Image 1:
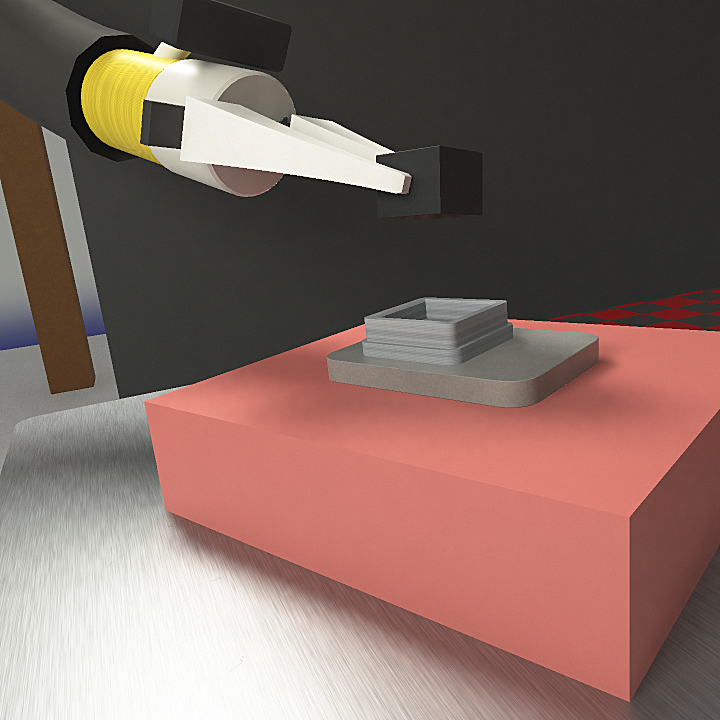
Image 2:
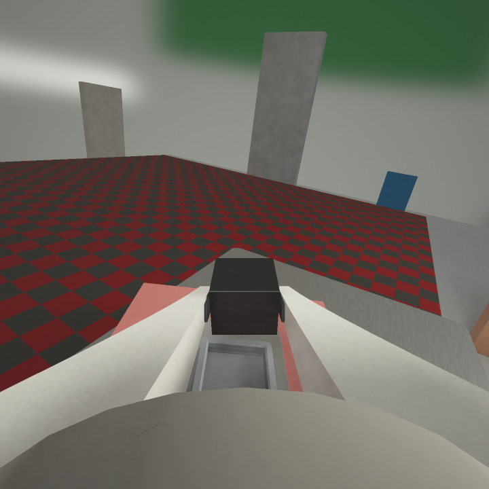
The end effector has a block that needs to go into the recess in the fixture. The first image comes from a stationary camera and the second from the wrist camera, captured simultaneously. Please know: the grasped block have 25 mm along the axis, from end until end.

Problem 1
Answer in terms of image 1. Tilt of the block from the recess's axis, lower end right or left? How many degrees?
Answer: 3 deg left
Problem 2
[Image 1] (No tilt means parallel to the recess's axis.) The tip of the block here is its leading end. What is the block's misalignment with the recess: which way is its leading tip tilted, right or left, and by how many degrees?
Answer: Left, 3 degrees
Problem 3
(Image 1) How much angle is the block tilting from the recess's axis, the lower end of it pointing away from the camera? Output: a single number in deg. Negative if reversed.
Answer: -6
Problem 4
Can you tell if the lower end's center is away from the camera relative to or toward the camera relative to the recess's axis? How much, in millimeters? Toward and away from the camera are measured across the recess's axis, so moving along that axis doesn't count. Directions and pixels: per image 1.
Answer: 0 mm
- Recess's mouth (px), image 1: (435, 309)
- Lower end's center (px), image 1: (430, 217)
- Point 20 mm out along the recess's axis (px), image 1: (432, 261)
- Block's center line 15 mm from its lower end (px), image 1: (429, 178)
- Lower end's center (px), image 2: (244, 313)
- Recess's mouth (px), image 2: (236, 367)
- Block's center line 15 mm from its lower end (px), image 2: (244, 289)
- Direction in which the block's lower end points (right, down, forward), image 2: [0.00, 0.90, 0.43]
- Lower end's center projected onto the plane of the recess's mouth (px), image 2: (236, 366)
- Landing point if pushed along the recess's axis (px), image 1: (437, 309)
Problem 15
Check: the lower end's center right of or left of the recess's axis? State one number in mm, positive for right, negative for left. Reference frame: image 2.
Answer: 0
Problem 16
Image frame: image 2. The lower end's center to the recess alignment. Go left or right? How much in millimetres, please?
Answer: 0 mm
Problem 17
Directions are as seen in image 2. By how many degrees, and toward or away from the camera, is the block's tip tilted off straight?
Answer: 2 degrees, away from the camera.
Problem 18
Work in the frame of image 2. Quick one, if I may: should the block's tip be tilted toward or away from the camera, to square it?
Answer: Toward
